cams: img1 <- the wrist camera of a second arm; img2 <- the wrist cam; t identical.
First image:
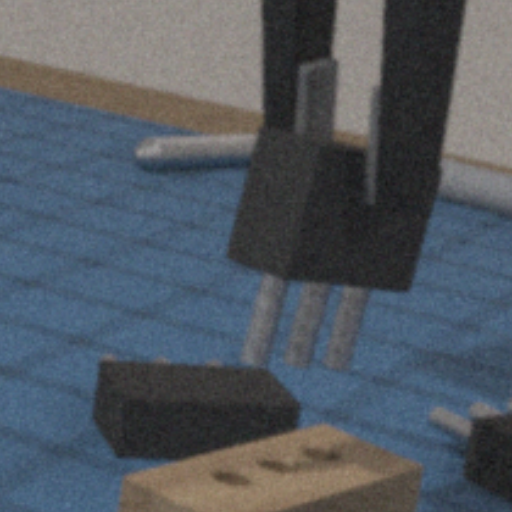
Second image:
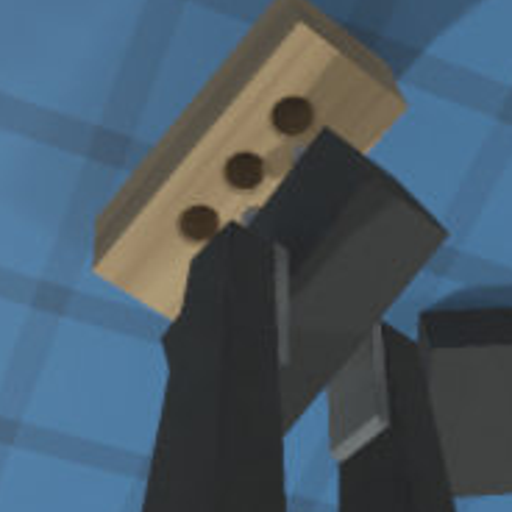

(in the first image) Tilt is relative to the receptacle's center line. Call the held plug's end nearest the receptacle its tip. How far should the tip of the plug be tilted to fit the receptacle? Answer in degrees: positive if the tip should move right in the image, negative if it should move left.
+6°

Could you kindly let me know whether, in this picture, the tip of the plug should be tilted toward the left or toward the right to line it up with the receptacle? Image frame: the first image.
The tip should be tilted toward the right.

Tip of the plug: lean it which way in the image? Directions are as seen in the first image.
Right

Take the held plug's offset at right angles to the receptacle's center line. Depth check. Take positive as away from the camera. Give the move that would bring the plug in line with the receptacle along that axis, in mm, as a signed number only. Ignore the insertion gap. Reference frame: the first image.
-0.8

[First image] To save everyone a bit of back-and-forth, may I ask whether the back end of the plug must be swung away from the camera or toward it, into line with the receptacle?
Toward

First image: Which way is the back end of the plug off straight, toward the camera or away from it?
Away from the camera, by 8°.

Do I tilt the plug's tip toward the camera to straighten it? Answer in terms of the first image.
No.
